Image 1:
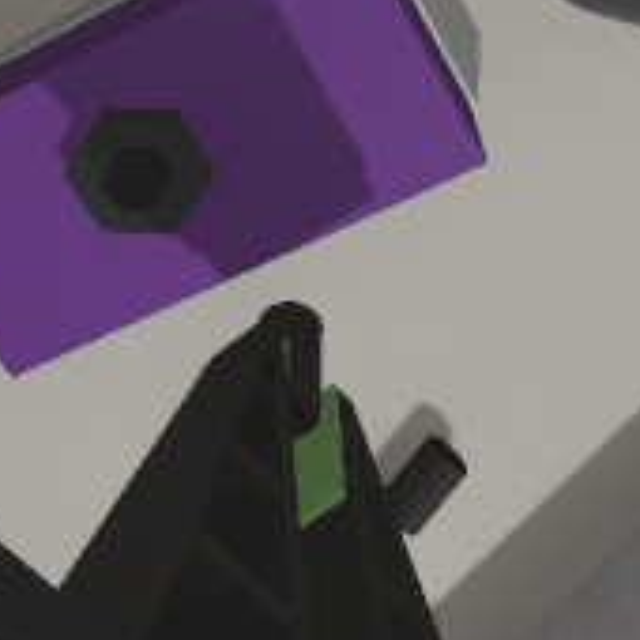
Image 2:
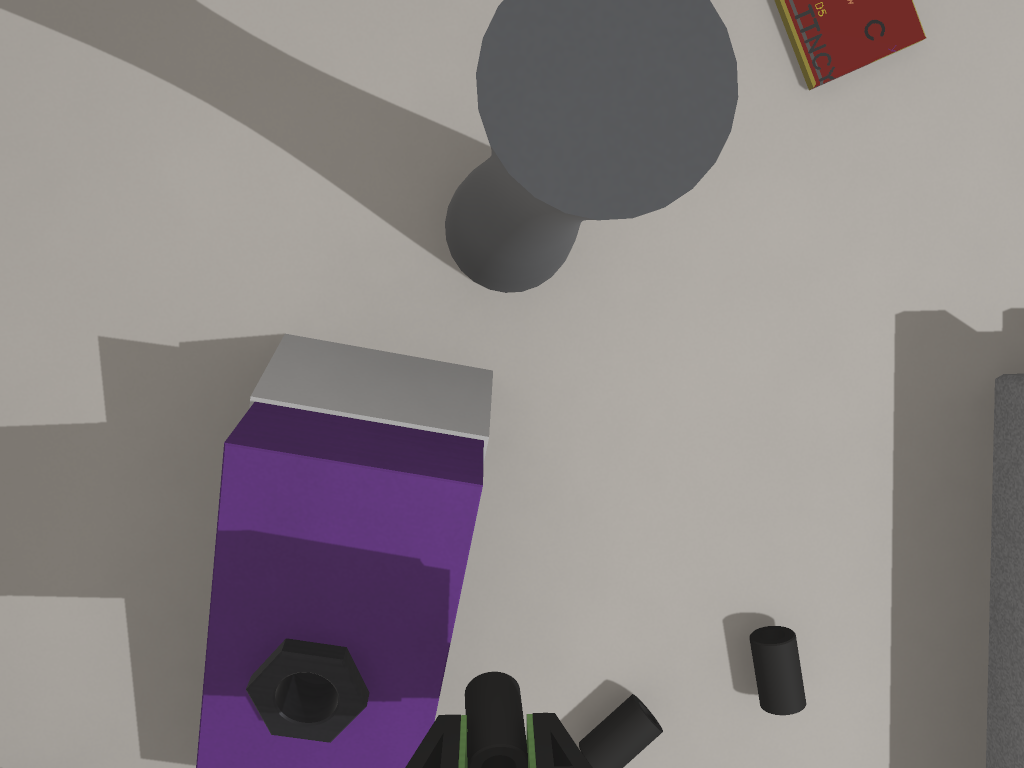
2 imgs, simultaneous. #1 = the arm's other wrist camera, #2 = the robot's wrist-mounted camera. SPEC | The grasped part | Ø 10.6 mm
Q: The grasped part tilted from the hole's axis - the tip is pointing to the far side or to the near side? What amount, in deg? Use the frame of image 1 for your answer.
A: 5° to the near side
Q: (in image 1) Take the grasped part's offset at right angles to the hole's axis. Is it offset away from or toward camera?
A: Away
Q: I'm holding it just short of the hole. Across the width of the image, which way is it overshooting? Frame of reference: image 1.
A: To the right.
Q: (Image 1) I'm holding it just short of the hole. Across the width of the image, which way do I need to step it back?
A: To the left.
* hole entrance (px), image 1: (136, 179)
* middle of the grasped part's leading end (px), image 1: (290, 326)
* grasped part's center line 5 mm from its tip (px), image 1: (288, 350)
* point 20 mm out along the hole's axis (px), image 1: (108, 258)
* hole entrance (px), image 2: (306, 699)
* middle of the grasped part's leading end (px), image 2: (492, 693)
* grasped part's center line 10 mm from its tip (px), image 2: (495, 734)
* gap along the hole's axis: 0.6 mm
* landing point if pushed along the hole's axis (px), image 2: (492, 690)
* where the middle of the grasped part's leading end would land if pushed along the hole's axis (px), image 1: (290, 324)
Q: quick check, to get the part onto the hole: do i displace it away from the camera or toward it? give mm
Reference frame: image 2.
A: away from the camera, 7.1 mm
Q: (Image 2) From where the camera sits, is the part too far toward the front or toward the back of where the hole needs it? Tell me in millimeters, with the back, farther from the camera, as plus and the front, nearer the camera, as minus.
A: -7.1 mm
